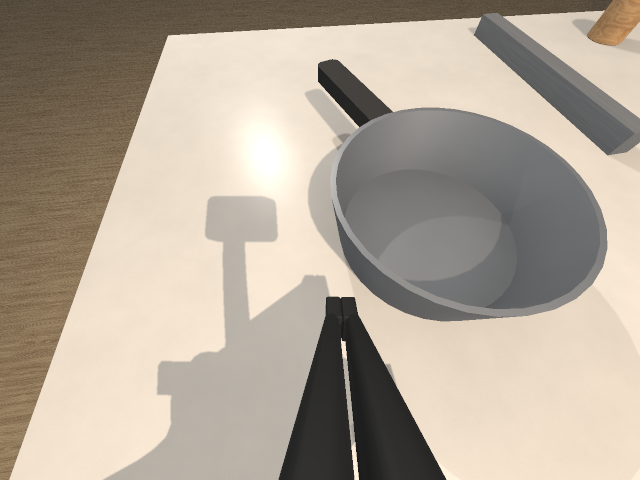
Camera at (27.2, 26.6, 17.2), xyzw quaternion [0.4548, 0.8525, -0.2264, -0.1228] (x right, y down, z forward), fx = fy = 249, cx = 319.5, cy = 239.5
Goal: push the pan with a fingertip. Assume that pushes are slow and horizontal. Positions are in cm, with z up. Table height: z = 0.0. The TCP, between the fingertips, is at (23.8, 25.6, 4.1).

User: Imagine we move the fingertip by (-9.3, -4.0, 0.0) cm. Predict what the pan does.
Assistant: It slides, and turns clockwise by about 35° (seen from above).
